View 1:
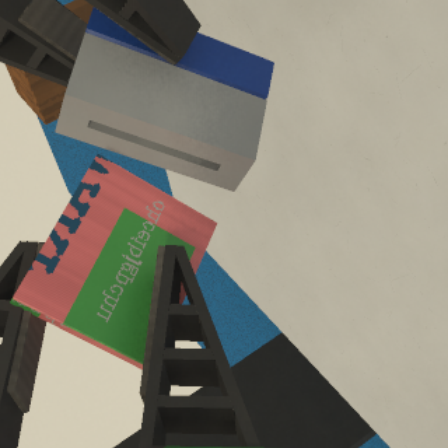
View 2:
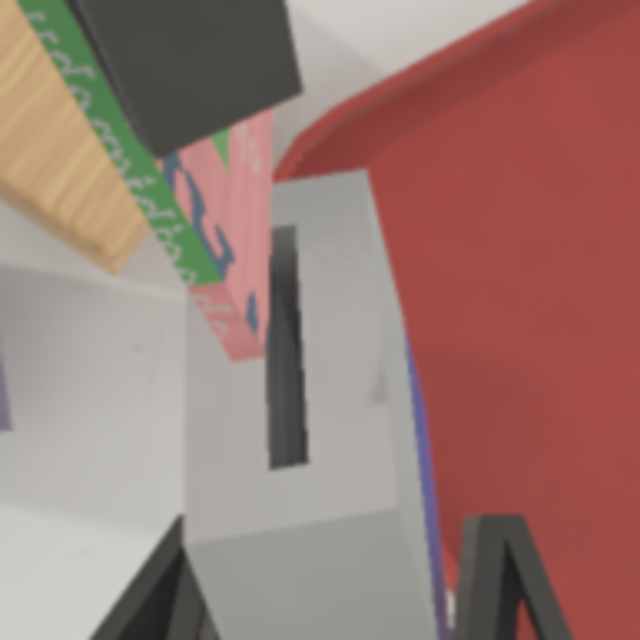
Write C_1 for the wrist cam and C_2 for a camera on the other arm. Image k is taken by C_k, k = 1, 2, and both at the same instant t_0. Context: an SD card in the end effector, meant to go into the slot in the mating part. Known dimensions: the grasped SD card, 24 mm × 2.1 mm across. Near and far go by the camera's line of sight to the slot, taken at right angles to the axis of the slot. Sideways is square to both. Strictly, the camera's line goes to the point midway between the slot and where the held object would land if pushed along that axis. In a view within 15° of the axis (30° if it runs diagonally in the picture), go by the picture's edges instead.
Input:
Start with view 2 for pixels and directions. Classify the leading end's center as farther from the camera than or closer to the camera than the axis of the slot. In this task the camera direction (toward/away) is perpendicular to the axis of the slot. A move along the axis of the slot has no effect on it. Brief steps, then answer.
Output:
View 2: leading end at (255, 209), slot at (283, 339)
View 1: leading end at (157, 191), slot at (155, 146)
Let g be the gap along the axis, d the offset away from view 2's camera, and s the offset to the right in view 2
s ≈ 0.7 mm
In view 2 it looks 8.2 mm out along the axis: 0.78 g + 0.62 d = 8.2
In view 1 it looks 2.3 mm across the axis (right is positive): 1.0 d + 0.06 s = 2.3
Solving: g = 8.7 mm, d = 2.3 mm
=> Farther

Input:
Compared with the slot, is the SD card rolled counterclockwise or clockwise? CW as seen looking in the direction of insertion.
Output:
Clockwise

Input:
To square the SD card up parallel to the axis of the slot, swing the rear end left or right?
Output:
Right

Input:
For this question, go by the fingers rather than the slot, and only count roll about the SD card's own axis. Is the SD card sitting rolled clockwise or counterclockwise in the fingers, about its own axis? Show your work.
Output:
Across its leading end, its midline runs from (238, 212) to (271, 206)
Square in the fingers, that would run from (240, 218) to (269, 200)
So it's rolled about 29° clockwise
=> Clockwise

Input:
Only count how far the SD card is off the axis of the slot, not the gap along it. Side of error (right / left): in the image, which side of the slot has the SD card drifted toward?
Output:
Right

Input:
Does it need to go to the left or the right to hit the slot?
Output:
left

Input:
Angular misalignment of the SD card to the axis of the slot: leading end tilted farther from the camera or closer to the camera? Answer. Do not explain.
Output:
Farther

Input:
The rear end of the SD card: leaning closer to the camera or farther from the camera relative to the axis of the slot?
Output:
Closer
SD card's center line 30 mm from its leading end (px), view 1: (88, 326)
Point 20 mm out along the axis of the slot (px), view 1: (130, 241)
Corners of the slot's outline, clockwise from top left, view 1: (89, 120), (221, 164), (217, 171), (87, 127)
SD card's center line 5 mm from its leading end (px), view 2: (226, 154)
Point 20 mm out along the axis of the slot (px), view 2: (201, 74)
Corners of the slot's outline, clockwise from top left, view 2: (259, 229), (296, 223), (309, 464), (268, 471)
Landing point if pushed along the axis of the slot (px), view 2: (287, 316)
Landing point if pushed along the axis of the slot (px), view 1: (167, 151)

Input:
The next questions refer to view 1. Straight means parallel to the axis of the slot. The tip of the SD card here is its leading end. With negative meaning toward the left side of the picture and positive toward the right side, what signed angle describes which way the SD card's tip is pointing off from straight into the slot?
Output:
+10°

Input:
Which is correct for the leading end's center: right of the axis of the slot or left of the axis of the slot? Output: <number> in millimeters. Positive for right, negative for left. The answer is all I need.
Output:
2.2

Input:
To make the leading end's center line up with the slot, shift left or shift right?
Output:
Left
